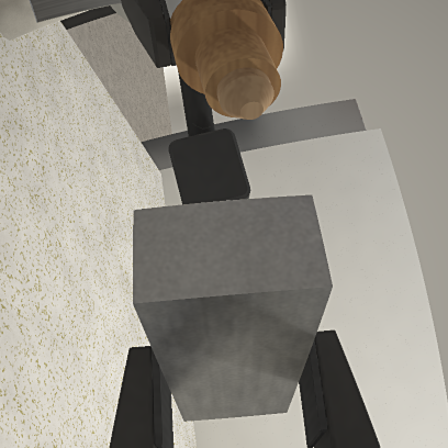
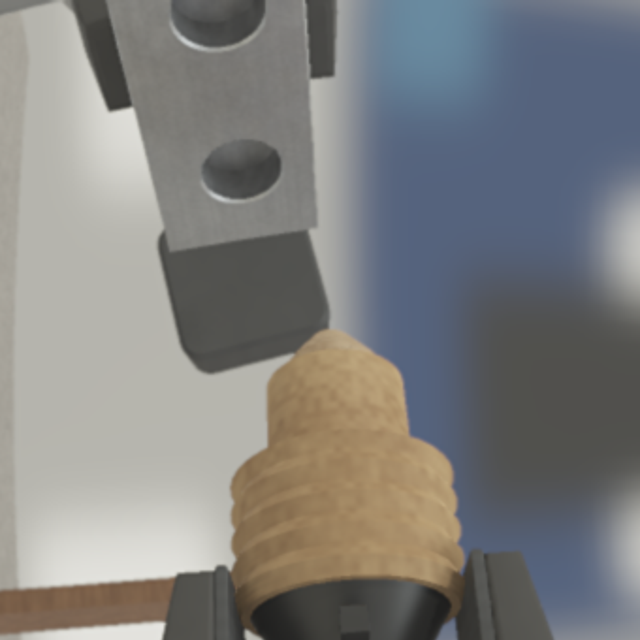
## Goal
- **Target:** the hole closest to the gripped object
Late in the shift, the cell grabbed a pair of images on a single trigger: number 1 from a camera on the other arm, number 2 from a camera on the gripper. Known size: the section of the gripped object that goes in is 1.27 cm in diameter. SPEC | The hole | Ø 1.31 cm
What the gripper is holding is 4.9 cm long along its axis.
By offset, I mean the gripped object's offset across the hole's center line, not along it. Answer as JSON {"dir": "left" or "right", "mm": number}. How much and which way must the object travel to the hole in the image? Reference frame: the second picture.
{"dir": "left", "mm": 7.9}
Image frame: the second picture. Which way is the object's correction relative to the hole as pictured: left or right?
Left
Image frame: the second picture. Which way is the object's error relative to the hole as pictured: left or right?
Right
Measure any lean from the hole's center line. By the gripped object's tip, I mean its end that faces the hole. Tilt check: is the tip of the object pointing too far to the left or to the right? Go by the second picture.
right
